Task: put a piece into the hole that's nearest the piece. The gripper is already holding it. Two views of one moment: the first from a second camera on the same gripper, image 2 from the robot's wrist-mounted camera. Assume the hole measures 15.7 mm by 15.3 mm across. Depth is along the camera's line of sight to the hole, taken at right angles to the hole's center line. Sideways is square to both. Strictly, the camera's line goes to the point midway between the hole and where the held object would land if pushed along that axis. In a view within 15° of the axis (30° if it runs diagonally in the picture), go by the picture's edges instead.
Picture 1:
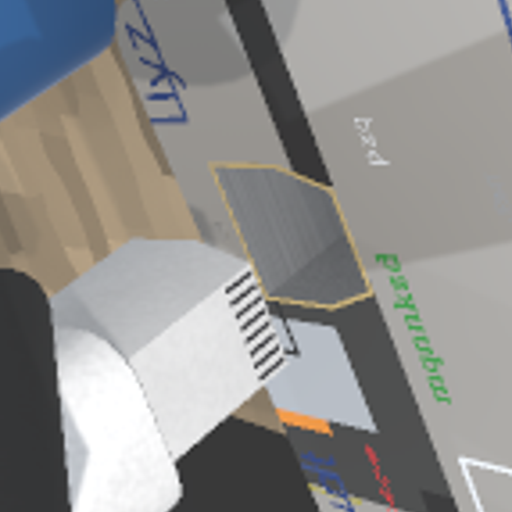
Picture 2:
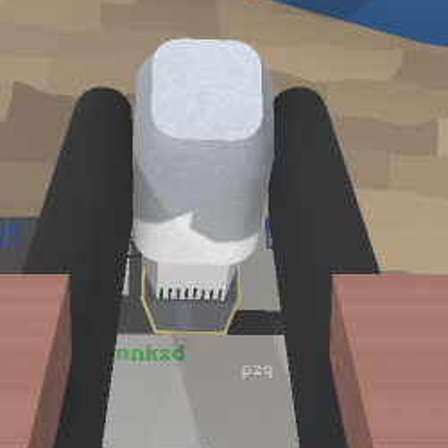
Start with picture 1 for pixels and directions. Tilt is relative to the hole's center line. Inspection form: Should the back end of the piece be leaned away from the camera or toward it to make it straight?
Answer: The back end should be leaned 6° away from the camera.

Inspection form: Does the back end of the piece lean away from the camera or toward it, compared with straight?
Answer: The back end leans 6° toward the camera.

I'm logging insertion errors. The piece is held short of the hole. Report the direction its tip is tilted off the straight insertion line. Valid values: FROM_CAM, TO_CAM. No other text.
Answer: FROM_CAM

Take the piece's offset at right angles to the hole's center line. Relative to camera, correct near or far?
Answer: Far
